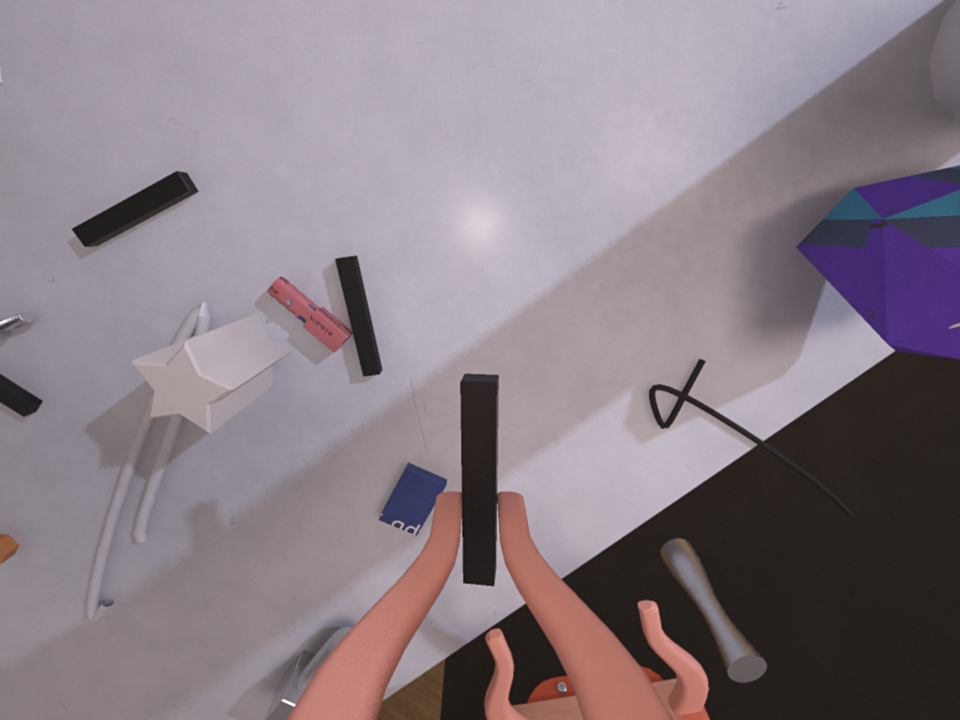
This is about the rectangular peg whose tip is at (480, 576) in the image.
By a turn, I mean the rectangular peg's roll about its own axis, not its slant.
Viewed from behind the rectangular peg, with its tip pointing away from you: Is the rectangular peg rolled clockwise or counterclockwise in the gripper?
clockwise
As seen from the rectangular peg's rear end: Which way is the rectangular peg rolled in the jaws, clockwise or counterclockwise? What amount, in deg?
7° clockwise
